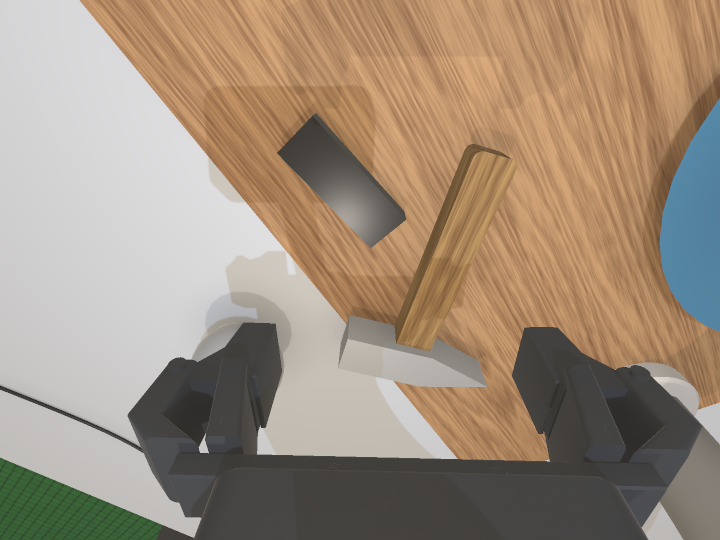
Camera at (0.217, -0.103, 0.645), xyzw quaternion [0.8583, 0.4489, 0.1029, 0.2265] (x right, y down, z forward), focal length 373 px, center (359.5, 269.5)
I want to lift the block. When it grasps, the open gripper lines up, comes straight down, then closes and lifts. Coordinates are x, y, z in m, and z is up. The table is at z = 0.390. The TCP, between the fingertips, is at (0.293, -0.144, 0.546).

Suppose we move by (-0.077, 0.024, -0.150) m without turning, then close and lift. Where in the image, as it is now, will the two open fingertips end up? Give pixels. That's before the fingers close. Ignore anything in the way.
(277, 80) and (413, 80)

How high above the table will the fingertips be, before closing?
0.006 m

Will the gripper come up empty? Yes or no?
Yes

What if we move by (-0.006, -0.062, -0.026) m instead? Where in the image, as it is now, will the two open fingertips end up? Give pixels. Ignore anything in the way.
(178, 360) and (359, 364)
